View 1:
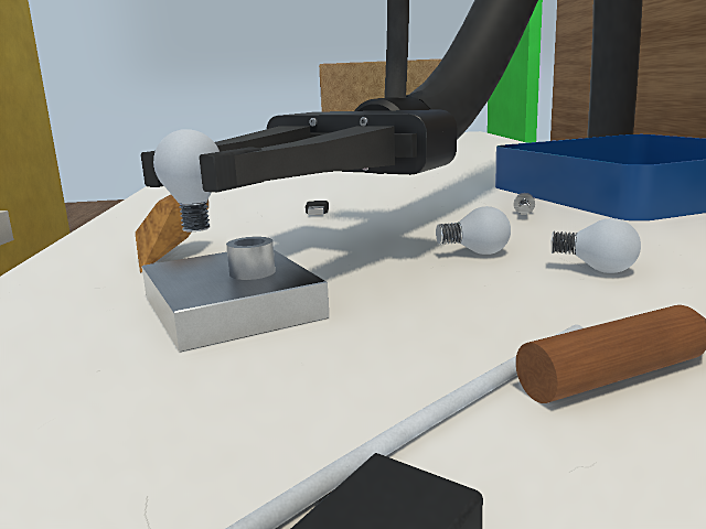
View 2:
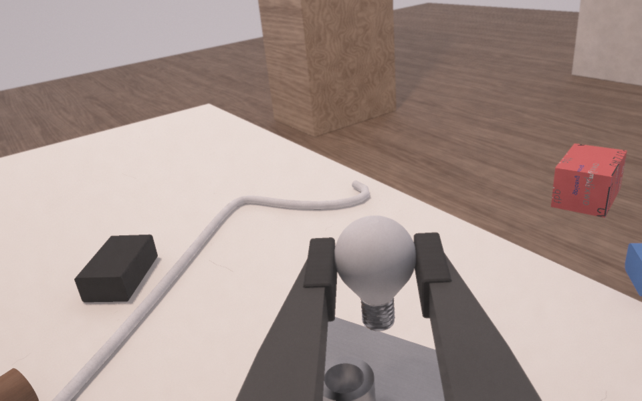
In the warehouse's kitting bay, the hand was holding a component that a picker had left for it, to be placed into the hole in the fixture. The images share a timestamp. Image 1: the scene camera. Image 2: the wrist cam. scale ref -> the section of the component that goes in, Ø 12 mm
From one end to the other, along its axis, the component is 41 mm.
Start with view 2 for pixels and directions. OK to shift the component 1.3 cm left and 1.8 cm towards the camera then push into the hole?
Yes. It's already straight, so go ahead.
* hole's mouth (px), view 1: (249, 242)
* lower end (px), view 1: (196, 228)
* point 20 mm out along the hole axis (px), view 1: (245, 197)
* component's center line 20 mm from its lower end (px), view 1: (190, 182)
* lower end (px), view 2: (378, 321)
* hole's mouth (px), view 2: (344, 377)
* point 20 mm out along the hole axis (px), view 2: (339, 331)
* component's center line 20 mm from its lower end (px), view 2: (376, 275)
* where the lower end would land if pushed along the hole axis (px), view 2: (379, 339)
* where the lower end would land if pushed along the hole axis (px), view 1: (198, 248)
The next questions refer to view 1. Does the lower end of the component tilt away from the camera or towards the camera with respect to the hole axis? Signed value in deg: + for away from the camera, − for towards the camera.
0
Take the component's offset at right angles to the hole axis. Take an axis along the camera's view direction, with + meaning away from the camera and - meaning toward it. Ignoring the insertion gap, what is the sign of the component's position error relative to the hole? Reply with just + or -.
-
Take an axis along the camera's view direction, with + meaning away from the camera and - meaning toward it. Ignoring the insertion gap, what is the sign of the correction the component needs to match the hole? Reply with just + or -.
+
